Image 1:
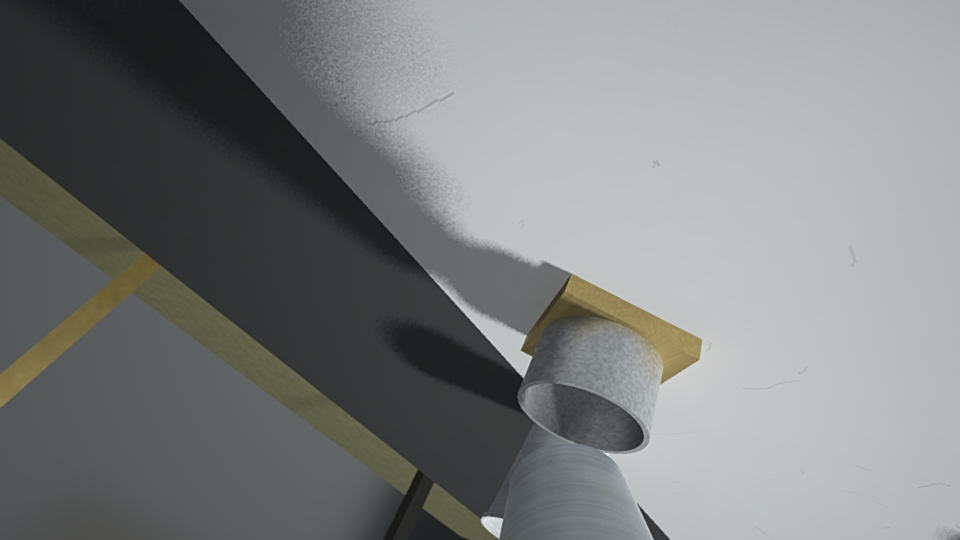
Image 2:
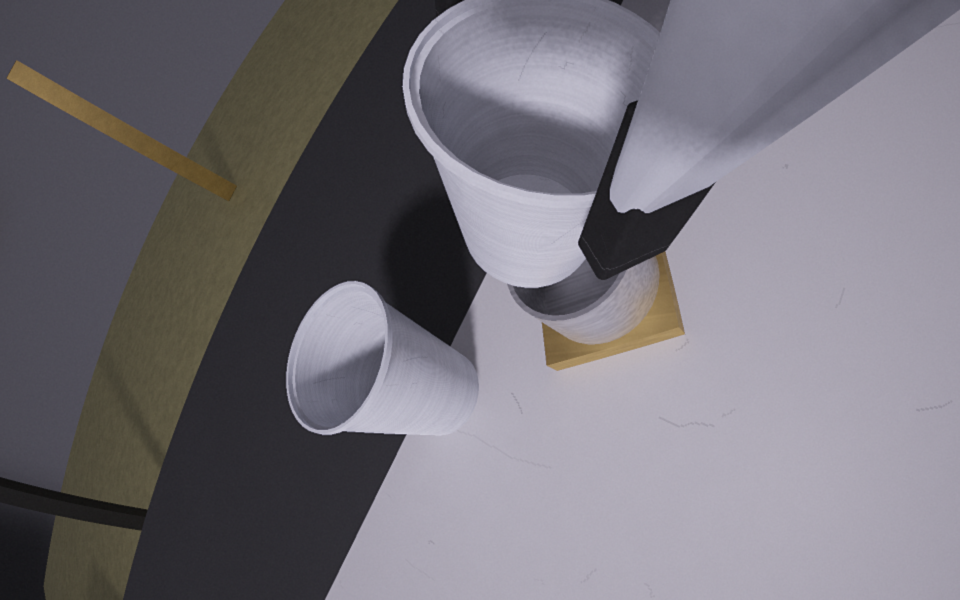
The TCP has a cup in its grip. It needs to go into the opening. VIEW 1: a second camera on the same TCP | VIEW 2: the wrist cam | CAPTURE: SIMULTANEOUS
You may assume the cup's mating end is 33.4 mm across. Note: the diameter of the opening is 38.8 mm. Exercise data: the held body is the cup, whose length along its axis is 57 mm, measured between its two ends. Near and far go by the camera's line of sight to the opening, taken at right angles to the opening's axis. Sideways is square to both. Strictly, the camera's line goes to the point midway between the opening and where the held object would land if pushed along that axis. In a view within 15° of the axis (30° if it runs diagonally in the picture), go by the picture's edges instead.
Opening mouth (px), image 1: (580,419)
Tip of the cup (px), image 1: (567,491)
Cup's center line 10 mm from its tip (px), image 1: (571,520)
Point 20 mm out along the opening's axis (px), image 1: (561,481)
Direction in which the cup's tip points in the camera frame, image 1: [0.08, -0.32, 0.94]
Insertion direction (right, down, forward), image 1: [0.39, -0.70, 0.60]
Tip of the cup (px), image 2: (528,227)
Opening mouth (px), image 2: (565,252)
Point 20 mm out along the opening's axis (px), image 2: (531,221)
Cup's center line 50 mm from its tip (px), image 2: (549,99)
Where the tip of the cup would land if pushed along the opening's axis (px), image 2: (566,260)
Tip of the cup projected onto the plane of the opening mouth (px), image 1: (587,423)

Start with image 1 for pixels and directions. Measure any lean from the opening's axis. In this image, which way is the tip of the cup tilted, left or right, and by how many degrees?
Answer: Left, 17 degrees

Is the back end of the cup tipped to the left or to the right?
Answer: right

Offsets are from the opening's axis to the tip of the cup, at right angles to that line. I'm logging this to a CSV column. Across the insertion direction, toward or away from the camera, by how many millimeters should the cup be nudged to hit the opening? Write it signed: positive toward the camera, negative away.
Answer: 1

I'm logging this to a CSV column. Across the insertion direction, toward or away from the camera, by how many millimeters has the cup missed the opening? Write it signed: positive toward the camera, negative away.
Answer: -1

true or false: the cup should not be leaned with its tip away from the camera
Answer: true

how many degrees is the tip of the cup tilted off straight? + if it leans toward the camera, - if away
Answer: -31°

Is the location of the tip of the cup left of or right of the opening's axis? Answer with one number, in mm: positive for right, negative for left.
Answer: +2

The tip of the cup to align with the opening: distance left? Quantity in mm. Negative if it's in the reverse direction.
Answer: +2
